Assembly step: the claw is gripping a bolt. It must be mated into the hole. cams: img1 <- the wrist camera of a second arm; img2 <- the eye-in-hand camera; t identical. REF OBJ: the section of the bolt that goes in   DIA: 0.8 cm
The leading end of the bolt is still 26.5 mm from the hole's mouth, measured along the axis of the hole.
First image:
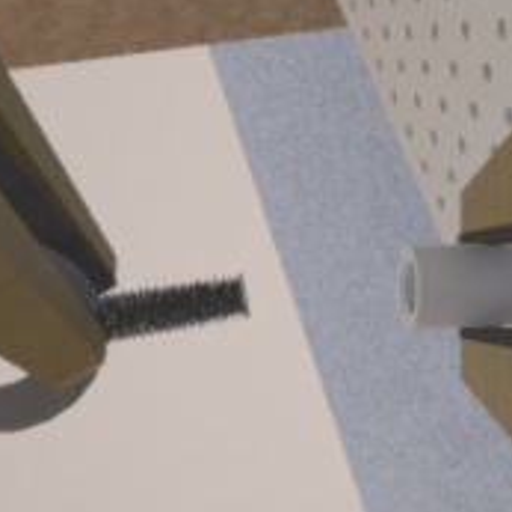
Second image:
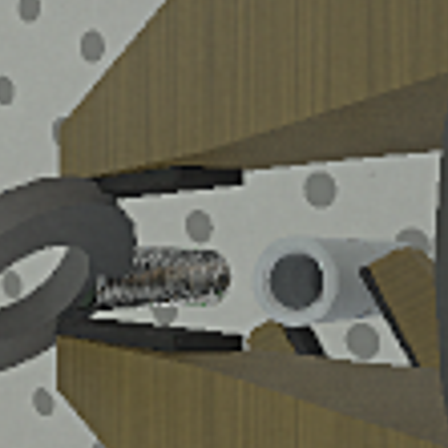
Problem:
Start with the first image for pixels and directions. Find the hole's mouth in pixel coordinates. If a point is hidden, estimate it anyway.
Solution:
[407, 287]

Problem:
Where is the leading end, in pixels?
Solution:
[246, 295]

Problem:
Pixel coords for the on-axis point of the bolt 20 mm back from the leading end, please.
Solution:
[116, 316]

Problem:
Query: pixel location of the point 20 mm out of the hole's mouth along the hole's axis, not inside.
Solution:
[288, 290]

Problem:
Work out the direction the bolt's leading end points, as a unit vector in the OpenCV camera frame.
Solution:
[0.96, -0.17, 0.21]

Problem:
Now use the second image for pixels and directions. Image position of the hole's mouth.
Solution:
[293, 281]

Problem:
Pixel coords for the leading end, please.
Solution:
[209, 277]

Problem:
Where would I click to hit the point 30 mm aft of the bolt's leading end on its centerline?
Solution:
[59, 279]

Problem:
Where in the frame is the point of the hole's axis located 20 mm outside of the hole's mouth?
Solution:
[238, 283]

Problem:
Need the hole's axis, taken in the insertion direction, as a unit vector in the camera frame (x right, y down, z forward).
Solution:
[0.58, -0.01, 0.82]

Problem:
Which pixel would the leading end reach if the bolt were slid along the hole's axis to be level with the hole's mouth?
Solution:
[286, 275]

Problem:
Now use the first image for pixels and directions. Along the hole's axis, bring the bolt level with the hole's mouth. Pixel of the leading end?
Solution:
[405, 291]

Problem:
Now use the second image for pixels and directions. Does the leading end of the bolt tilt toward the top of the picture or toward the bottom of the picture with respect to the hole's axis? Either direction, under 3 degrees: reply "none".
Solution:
none

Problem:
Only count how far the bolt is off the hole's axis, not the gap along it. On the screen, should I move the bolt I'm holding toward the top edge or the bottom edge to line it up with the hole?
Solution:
bottom

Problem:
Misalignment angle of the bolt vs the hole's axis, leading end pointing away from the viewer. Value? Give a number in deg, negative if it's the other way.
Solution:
-10

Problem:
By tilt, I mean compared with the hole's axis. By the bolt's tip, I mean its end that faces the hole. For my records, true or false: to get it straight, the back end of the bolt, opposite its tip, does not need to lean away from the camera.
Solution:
True

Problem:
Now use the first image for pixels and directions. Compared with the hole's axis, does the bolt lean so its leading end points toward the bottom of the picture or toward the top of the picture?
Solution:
Up
